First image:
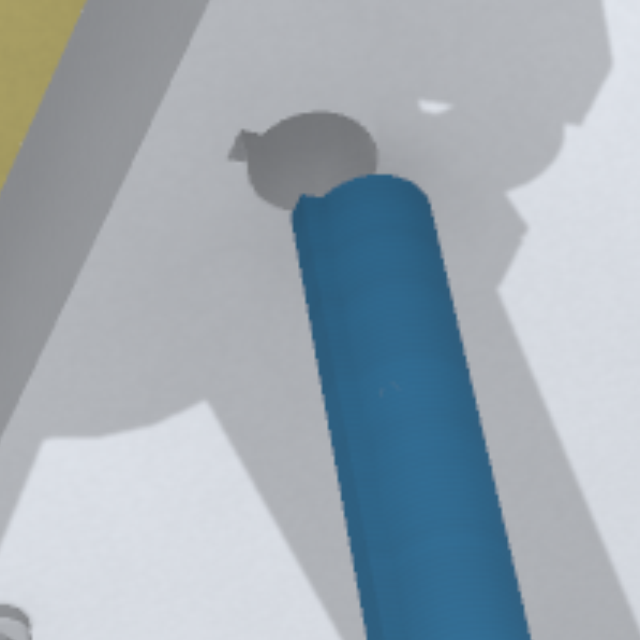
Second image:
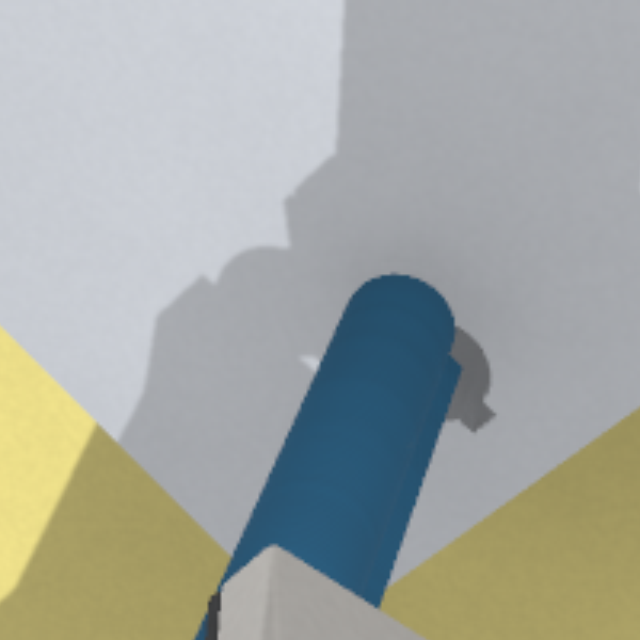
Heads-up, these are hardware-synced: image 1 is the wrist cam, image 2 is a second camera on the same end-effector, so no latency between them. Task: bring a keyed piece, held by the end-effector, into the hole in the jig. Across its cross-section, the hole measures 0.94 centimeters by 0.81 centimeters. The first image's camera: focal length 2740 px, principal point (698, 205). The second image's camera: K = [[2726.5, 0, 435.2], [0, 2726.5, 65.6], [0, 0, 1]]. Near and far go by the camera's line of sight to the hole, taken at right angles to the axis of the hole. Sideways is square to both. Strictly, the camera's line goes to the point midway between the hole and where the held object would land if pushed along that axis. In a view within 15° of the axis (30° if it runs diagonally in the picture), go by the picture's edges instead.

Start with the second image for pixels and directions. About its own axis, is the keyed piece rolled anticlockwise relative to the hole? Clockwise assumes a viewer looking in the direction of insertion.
yes
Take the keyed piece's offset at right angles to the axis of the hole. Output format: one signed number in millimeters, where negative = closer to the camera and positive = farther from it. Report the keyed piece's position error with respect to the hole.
-3
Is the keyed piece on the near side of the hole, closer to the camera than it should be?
Yes
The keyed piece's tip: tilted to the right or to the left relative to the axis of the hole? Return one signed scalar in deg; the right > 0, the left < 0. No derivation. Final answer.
-1
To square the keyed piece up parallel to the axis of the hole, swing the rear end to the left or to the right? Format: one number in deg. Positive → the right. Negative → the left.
-1
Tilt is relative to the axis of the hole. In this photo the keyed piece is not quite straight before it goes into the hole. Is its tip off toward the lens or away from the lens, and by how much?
Away from the lens, 4°
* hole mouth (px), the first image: (312, 164)
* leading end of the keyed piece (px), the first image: (370, 216)
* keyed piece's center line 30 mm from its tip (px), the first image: (448, 585)
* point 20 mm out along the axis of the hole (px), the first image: (365, 381)
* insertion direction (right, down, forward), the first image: [-0.26, -0.64, 0.73]
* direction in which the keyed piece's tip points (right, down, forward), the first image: [-0.23, -0.69, 0.69]
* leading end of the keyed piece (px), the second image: (400, 324)
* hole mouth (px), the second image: (432, 371)
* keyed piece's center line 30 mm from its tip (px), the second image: (309, 546)
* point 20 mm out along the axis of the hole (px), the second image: (365, 526)
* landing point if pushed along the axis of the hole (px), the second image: (405, 312)
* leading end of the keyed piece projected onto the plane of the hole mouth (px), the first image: (366, 199)
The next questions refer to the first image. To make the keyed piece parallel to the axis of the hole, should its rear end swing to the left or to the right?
right
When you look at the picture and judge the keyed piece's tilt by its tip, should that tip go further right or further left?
The tip should go further left.
